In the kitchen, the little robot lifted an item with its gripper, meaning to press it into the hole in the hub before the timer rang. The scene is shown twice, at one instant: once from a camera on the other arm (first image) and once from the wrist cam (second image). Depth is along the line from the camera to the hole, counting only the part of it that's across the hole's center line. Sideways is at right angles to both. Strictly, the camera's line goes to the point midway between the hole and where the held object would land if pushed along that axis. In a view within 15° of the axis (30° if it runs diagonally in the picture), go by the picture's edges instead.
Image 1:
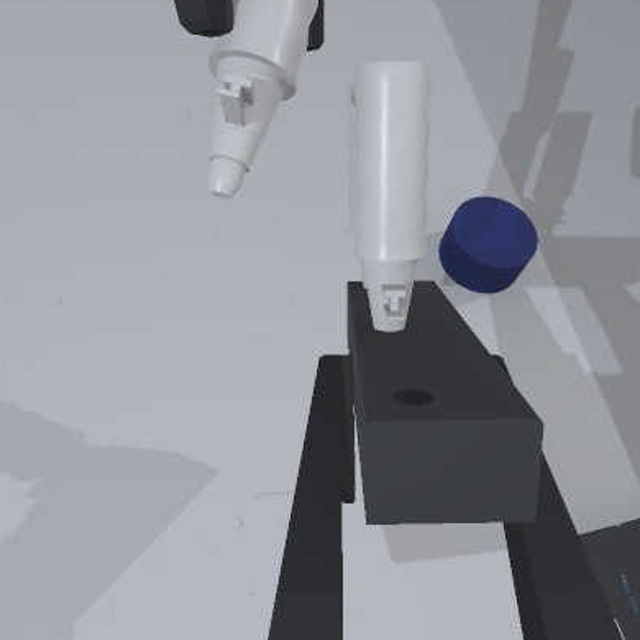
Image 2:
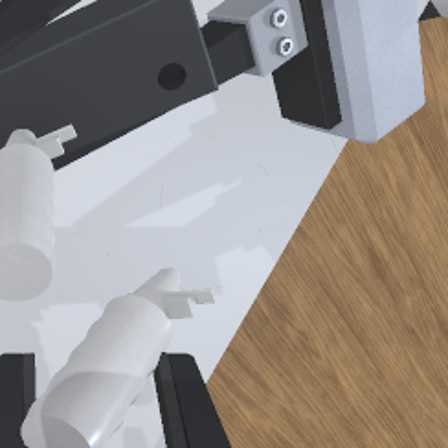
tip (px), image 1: (221, 195)
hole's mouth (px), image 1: (412, 397)
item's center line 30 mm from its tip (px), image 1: (266, 25)
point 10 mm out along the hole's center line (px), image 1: (414, 333)
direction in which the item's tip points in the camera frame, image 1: [-0.22, 0.96, -0.15]
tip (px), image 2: (172, 273)
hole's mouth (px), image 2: (171, 76)
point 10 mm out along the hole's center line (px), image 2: (178, 96)
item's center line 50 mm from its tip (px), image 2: (71, 424)
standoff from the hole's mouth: 29.0 mm
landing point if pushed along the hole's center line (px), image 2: (156, 202)
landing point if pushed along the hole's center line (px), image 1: (231, 368)

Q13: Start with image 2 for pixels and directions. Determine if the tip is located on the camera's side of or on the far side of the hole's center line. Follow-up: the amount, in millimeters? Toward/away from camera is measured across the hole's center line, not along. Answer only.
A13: far side, 30.2 mm

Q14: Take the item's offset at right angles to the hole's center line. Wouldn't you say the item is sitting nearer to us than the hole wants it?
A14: No

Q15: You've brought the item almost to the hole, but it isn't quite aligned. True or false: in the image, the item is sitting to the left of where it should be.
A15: True

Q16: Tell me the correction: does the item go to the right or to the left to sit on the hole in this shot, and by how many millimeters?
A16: To the right, 10.7 millimeters

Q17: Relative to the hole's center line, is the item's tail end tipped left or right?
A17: left

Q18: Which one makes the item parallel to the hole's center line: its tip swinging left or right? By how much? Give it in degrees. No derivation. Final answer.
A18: left, 25°

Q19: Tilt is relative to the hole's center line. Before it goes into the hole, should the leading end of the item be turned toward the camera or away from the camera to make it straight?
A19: toward

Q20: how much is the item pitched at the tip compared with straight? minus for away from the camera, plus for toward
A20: -13°

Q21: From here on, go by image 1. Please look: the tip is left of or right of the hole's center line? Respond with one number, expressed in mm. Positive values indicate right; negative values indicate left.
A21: -28.8

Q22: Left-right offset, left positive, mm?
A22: 28.8 mm

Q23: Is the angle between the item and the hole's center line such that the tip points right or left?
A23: left

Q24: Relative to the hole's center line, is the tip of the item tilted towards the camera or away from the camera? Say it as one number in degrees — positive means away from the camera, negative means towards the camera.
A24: -24
